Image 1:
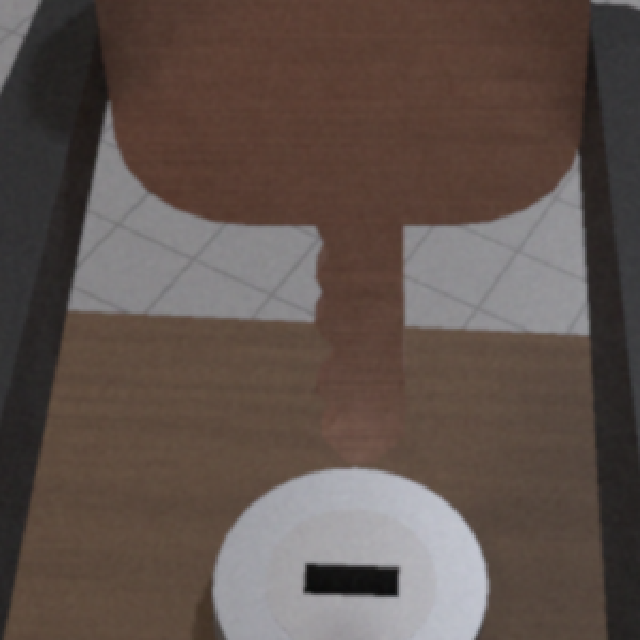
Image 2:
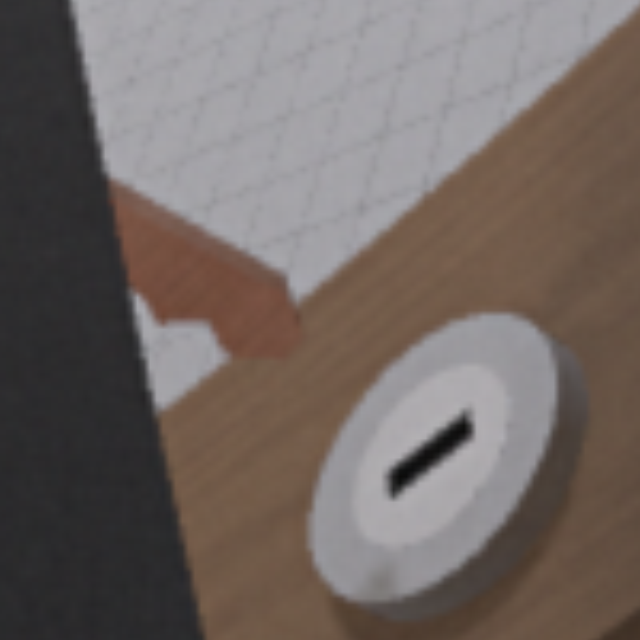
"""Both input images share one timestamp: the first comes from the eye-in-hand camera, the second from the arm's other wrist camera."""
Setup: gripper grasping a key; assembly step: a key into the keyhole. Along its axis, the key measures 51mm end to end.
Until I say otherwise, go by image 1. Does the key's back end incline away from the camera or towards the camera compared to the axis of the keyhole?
Towards
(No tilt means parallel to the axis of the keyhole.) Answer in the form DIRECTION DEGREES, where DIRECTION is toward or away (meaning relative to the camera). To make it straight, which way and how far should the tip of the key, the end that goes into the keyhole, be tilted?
toward 2
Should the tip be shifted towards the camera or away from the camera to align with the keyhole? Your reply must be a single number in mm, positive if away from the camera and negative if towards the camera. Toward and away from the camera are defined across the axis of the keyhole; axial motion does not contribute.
-2.9
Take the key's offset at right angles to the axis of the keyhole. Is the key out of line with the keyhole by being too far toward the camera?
No
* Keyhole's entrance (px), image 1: [351, 580]
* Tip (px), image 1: [361, 451]
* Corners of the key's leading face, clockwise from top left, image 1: [348, 439], [375, 439], [374, 462], [347, 463]
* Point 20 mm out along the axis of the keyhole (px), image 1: [367, 396]
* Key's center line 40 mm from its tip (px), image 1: [346, 7]
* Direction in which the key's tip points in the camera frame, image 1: [-0.04, 0.78, 0.62]
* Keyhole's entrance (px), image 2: [429, 455]
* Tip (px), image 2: [292, 339]
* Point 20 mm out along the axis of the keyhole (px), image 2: [172, 292]
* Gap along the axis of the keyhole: 10.7 mm
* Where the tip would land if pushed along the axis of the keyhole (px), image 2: [423, 423]
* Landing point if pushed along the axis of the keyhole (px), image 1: [353, 546]
